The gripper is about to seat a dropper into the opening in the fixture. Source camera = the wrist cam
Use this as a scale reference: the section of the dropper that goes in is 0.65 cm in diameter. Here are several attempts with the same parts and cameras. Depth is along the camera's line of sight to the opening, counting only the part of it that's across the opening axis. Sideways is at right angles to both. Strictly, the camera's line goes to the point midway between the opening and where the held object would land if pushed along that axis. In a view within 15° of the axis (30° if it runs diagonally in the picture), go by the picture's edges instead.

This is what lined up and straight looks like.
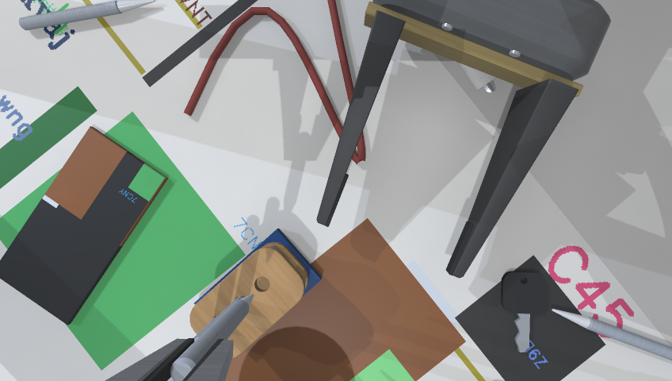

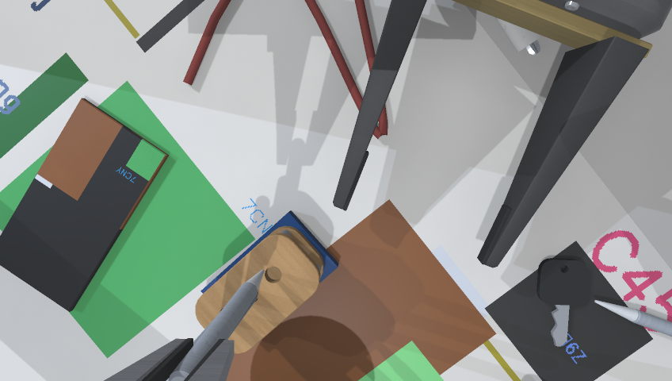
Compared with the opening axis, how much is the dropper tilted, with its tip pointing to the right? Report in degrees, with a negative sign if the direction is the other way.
2.4
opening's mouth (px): [273, 274]
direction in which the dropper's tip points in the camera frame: [0.09, -0.17, 0.98]

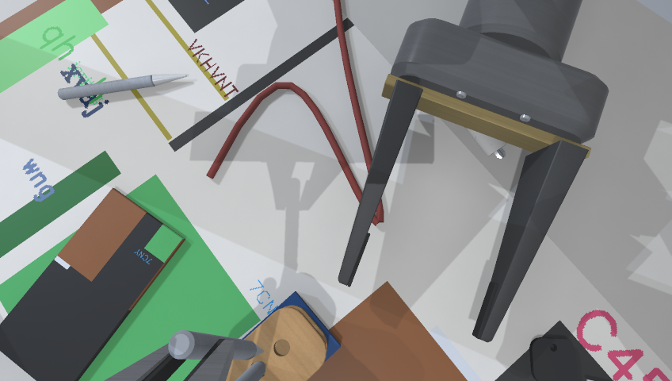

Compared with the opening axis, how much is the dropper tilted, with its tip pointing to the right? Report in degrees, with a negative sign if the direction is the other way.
5.9
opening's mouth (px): [281, 347]
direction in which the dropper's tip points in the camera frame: [0.10, 0.39, 0.92]

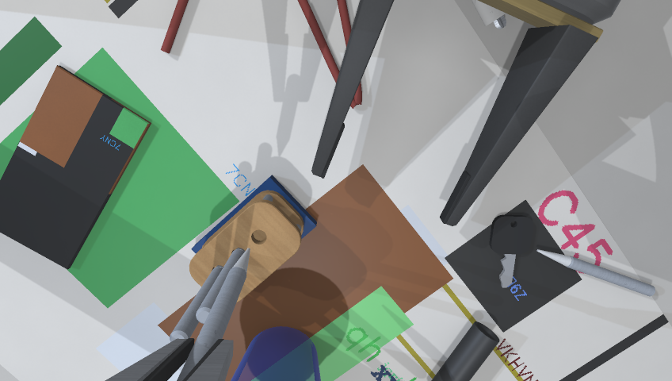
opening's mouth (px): [259, 237]
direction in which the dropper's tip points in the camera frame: [0.00, -0.33, 0.94]

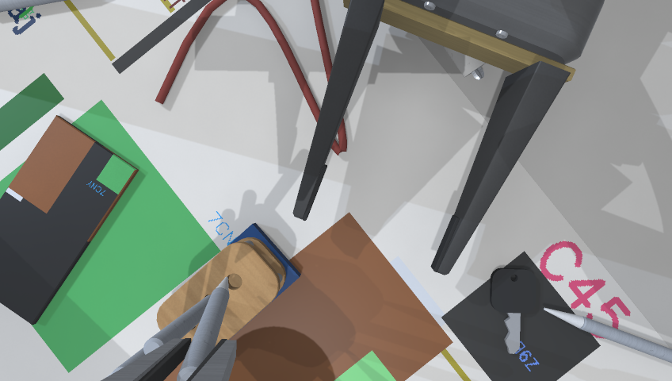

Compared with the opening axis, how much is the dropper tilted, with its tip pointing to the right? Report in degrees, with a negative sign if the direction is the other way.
-9.5
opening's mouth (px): [233, 281]
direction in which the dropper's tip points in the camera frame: [-0.15, -0.12, 0.98]

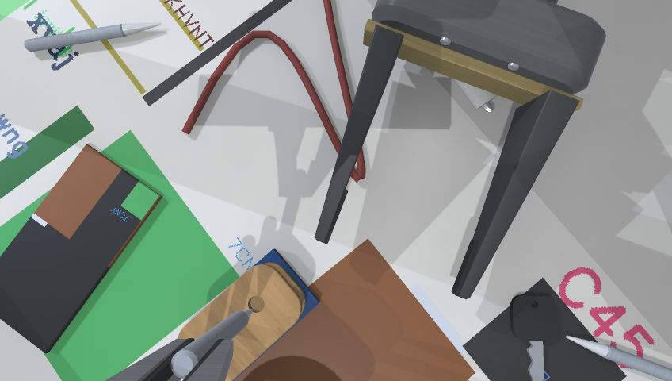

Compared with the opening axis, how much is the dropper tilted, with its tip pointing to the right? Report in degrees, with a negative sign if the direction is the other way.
-0.1
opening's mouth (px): [256, 304]
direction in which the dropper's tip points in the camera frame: [0.01, 0.12, 0.99]

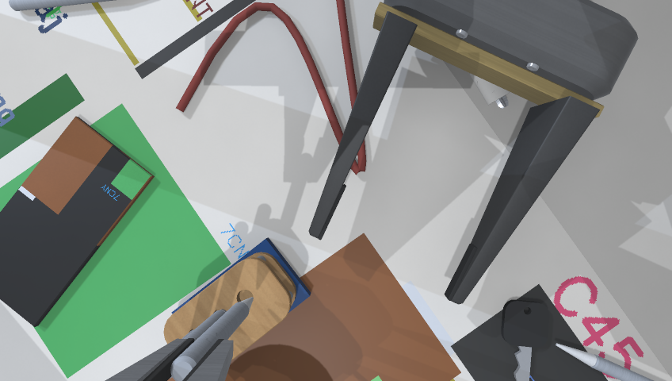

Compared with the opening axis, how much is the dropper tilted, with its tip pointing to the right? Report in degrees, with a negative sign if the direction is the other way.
0.0
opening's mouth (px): [245, 298]
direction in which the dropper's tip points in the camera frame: [0.01, 0.03, 1.00]

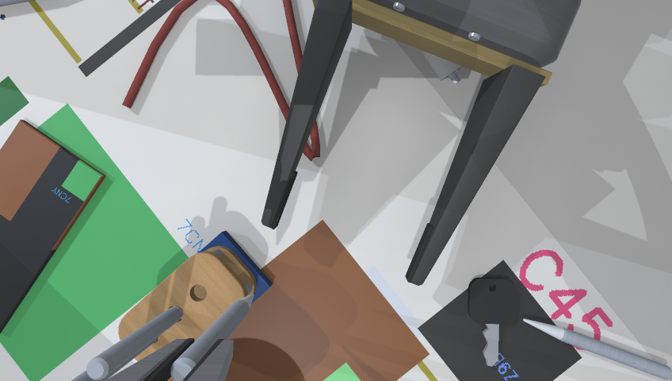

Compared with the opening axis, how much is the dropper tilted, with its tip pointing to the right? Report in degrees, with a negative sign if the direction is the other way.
0.0
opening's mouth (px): [198, 293]
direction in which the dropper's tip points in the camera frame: [0.02, 0.01, 1.00]
